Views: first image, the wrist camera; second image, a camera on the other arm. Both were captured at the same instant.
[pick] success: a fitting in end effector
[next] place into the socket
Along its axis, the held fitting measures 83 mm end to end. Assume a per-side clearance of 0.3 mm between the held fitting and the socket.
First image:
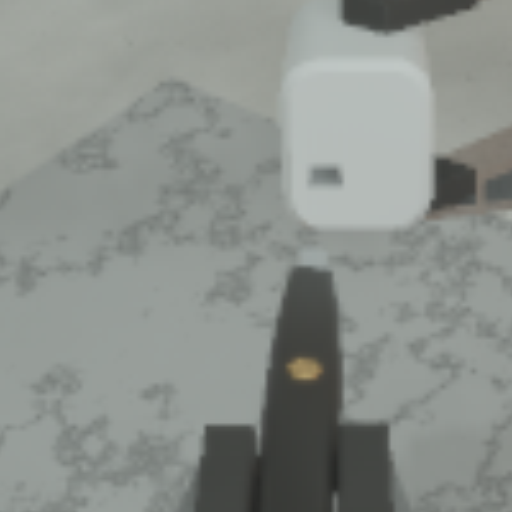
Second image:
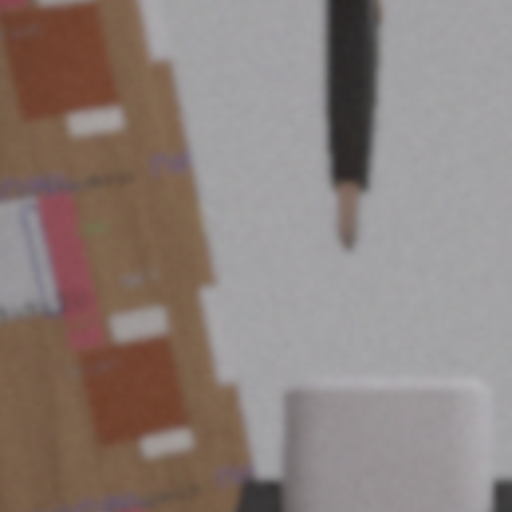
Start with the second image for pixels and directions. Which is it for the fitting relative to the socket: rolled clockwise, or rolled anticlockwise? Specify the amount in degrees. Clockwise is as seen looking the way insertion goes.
Can't tell exactly from this view: somewhere between 30 degrees clockwise and 8 degrees anticlockwise. I'd look again from closer, or from another side.
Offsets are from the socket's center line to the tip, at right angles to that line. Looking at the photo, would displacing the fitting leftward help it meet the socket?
No
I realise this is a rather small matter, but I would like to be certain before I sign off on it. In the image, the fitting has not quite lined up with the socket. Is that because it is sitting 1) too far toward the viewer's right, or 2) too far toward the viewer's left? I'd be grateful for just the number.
2
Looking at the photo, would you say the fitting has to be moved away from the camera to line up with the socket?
No
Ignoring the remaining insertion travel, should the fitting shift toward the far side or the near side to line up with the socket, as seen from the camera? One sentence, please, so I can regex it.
It should shift toward the near side.
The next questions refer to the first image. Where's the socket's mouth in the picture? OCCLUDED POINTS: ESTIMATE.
(325, 176)
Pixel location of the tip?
(313, 253)
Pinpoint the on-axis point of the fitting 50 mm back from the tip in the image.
(300, 428)
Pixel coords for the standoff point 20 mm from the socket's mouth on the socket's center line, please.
(322, 224)
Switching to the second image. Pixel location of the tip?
(348, 250)
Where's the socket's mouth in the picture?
(363, 393)
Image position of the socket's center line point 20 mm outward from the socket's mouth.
(365, 274)
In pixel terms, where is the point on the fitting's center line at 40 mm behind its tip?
(352, 32)
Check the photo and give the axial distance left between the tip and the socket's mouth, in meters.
0.0246 m
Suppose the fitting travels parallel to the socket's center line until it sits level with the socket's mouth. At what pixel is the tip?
(346, 394)
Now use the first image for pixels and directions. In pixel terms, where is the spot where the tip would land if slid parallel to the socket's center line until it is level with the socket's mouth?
(317, 192)
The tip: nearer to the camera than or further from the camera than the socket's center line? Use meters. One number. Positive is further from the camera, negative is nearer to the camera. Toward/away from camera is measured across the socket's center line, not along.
+0.0030
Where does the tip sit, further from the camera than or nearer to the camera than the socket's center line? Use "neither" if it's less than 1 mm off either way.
further
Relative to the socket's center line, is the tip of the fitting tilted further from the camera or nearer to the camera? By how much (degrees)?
0 degrees
